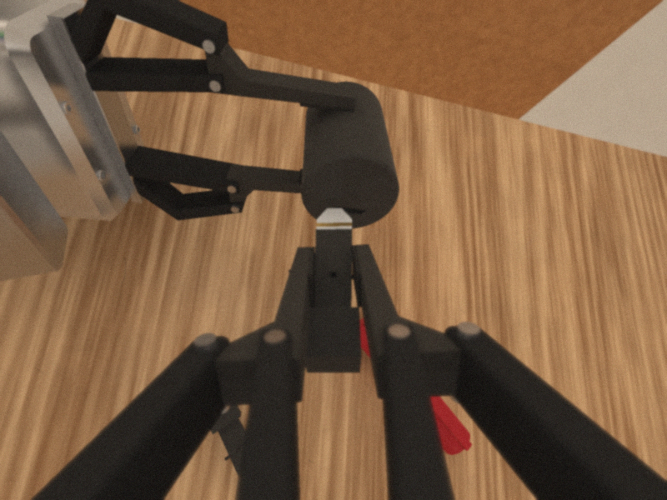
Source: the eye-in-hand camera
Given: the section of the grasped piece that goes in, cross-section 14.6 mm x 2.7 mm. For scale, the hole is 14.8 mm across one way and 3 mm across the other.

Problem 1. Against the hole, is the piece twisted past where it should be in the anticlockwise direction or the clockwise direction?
anticlockwise
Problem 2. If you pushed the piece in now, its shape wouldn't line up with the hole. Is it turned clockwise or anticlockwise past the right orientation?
It's turned anticlockwise past it.
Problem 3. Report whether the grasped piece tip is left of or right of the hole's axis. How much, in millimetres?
7 mm left
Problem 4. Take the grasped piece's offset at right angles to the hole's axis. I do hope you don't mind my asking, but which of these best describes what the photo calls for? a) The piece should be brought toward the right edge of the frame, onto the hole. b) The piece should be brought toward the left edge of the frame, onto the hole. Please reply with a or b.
a
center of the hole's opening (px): [349, 211]
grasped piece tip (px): [334, 209]
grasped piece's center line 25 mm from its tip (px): [333, 254]
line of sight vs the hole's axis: 44°
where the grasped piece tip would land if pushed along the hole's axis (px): [334, 204]
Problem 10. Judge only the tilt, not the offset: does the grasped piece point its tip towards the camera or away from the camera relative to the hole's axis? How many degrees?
1° towards
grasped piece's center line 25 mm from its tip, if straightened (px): [335, 253]
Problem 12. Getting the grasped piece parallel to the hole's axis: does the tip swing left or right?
left
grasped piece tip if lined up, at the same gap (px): [349, 215]
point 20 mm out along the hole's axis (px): [352, 244]
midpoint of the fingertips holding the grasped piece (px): [333, 260]
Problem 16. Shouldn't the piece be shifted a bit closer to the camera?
No
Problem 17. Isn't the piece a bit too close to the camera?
Yes
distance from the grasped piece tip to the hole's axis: 8 mm
